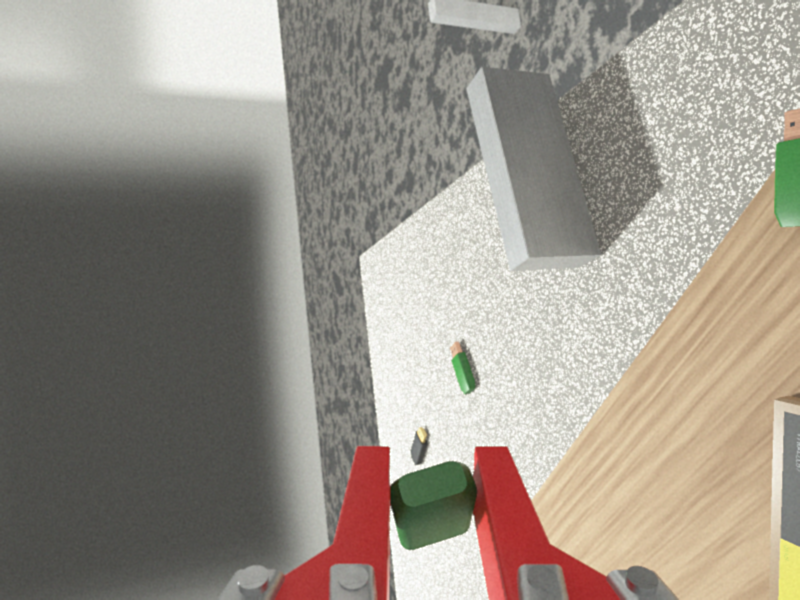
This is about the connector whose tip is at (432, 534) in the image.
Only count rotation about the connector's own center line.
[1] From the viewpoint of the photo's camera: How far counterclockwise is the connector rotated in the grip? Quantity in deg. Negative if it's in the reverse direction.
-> 16

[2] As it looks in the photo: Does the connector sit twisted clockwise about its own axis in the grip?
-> no

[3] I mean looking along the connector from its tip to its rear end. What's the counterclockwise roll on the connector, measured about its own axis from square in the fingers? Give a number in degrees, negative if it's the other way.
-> -16
